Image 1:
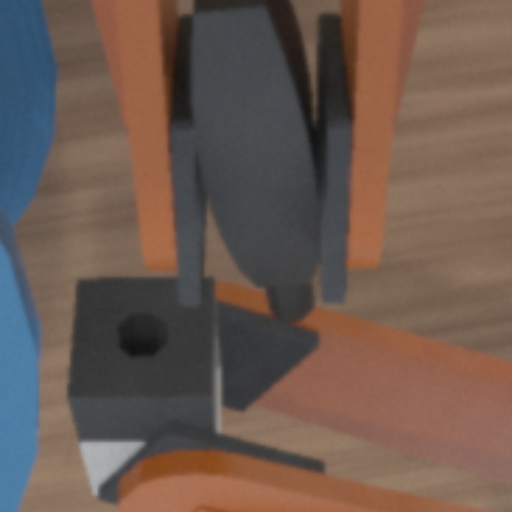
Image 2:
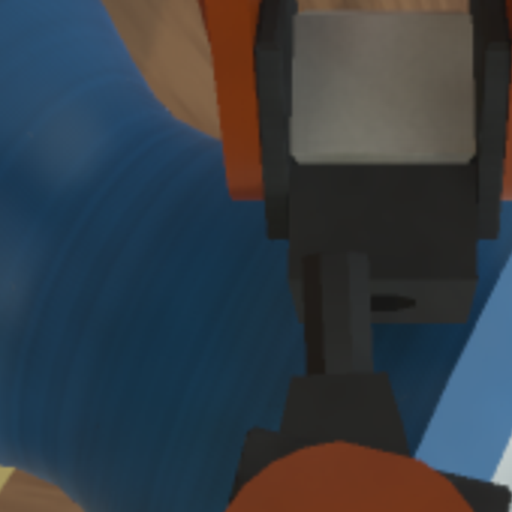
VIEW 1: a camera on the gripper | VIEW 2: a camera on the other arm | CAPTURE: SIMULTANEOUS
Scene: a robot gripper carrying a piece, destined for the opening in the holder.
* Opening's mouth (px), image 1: (142, 335)
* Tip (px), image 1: (292, 303)
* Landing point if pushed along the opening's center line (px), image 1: (292, 306)
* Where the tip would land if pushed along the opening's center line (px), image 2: (335, 250)
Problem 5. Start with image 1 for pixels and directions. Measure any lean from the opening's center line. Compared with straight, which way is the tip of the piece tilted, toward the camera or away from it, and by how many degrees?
Away from the camera, 2°
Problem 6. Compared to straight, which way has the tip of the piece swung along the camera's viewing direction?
Away from the camera
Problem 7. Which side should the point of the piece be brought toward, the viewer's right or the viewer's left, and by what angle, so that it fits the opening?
The viewer's left, 7°
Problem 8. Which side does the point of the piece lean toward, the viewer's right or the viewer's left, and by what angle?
The viewer's right, 7°
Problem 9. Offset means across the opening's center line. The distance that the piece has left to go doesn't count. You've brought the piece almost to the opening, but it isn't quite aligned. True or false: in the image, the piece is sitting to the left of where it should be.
False
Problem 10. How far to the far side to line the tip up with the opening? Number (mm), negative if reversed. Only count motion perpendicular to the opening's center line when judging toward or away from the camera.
-2
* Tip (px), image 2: (335, 256)
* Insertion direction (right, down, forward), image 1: [0.01, 0.57, 0.82]
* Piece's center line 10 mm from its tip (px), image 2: (340, 394)
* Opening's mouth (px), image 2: (382, 303)
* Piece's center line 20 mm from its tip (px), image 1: (270, 190)
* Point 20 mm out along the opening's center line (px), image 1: (124, 216)
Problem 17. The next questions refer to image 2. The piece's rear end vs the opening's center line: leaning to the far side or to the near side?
Far side
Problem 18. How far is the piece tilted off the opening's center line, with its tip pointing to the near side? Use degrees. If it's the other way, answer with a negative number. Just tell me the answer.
+6
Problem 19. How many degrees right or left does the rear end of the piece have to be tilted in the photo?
3° left.
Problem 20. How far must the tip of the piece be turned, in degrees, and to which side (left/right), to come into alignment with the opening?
3 degrees, right
